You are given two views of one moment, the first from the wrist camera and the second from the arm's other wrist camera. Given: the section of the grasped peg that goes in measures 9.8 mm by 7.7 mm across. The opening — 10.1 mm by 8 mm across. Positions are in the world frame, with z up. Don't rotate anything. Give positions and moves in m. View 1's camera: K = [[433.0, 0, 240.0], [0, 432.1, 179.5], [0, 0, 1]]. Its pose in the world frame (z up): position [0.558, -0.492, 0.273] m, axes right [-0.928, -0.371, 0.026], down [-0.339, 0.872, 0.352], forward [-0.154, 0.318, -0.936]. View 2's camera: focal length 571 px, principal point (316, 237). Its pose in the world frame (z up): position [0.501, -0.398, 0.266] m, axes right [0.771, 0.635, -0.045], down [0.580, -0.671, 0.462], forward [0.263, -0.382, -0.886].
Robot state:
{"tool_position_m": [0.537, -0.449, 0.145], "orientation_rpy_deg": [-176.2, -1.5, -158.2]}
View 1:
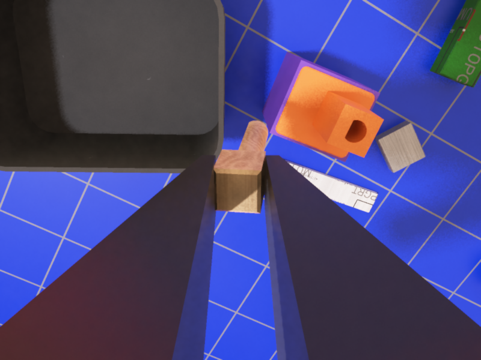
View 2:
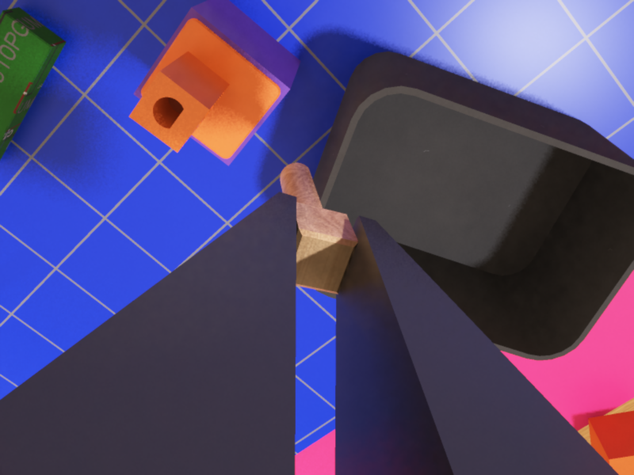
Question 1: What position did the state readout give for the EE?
[0.537, -0.449, 0.145]
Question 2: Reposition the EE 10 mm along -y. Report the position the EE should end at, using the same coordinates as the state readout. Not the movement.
[0.537, -0.459, 0.145]
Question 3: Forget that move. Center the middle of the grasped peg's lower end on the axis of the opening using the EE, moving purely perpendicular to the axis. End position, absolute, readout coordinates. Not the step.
[0.495, -0.462, 0.145]
